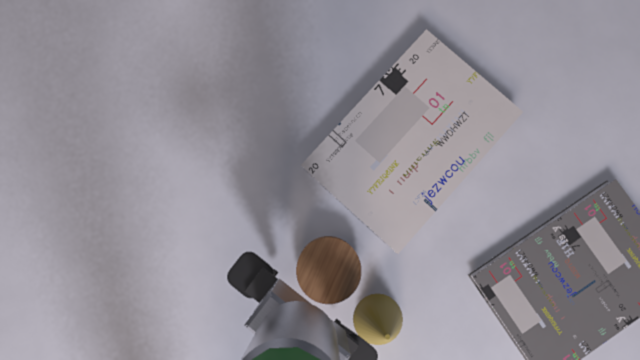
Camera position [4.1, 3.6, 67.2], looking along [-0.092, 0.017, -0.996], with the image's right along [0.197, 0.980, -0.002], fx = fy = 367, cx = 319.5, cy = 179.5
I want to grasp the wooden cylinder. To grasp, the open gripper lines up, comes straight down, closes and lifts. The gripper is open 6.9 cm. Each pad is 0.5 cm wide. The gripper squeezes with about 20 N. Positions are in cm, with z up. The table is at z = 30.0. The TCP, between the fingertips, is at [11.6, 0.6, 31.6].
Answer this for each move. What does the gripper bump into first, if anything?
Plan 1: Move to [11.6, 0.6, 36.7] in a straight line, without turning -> Nothing
